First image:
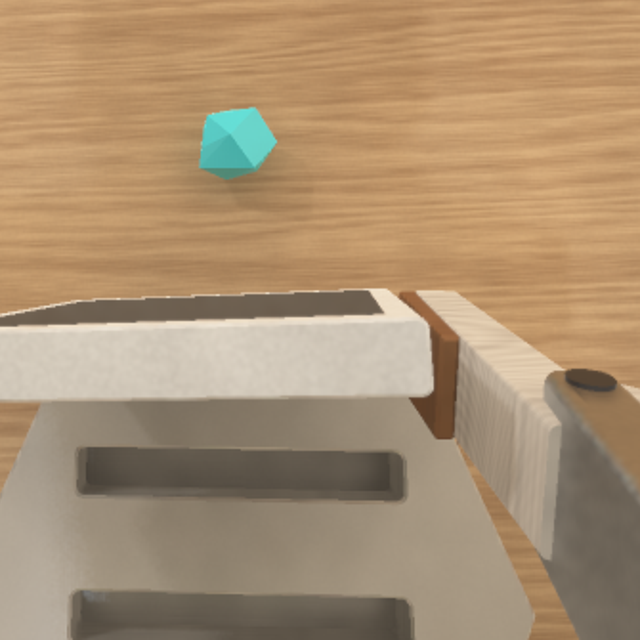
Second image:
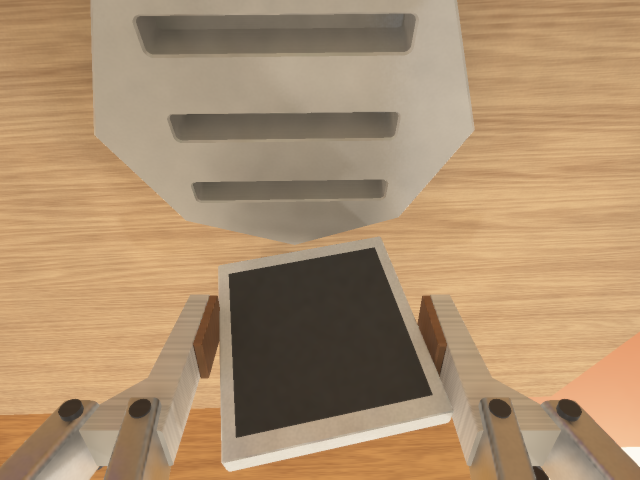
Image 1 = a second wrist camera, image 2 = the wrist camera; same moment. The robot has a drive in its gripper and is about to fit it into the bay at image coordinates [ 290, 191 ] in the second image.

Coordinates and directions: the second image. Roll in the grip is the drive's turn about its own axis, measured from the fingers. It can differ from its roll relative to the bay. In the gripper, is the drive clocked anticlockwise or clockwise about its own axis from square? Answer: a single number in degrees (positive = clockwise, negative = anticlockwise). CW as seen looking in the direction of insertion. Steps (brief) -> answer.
Across its leading end, its midline runs from (219, 272) to (380, 242)
Square in the fingers, that would run from (218, 268) to (380, 246)
So it's rolled about 3° anticlockwise
Answer: -3
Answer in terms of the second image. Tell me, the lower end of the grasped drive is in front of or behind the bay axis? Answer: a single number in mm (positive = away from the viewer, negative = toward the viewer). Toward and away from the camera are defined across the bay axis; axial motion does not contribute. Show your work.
Leading end at (301, 257), bay at (290, 191)
Gap along the axis ≈ 5.5 mm
Pushed straight in, it lands at (301, 244)
Its miss has a component of 52.4 px away from the viewer
Scale that way ≈ 1.89 px/mm
Offset = 52.4 / 1.89 = 27.7 mm
Answer: +27.7
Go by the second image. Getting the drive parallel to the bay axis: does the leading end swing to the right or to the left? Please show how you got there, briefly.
Leading end at (301, 257)
50 mm back along its center line: (330, 390)
If it were straight, that would be at (300, 402)
The difference has a component of 28.6 px to the right
At about 3.6 px/mm, that's 28.6 / 3.6 = 7.9 mm
Its tail end leans asin(7.9 / 50) = 9° that way, so its leading end points to the left
Answer: Right
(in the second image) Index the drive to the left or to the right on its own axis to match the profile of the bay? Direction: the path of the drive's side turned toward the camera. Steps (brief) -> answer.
Across its leading end, its midline runs from (219, 272) to (380, 242)
Matched to the bay, that would run from (218, 269) to (380, 245)
So it's rolled about 3° to the left
Answer: Right
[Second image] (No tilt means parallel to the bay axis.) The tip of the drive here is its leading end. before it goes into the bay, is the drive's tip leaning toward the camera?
no
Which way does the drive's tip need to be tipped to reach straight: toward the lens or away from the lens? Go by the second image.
Toward the lens, by 9°.
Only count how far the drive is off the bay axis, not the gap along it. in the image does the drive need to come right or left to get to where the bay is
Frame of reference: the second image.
left
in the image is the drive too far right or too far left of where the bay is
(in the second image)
too far right
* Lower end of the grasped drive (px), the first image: (226, 315)
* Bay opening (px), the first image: (239, 473)
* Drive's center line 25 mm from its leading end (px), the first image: (202, 328)
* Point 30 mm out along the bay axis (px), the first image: (247, 502)
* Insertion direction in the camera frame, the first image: [0.03, 0.23, 0.97]
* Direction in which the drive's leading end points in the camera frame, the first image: [0.20, 0.09, 0.98]
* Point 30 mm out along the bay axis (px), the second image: (287, 273)
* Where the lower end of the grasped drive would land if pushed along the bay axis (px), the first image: (225, 317)
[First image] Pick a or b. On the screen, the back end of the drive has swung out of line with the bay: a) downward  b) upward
a
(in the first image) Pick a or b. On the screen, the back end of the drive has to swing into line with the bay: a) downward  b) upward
b
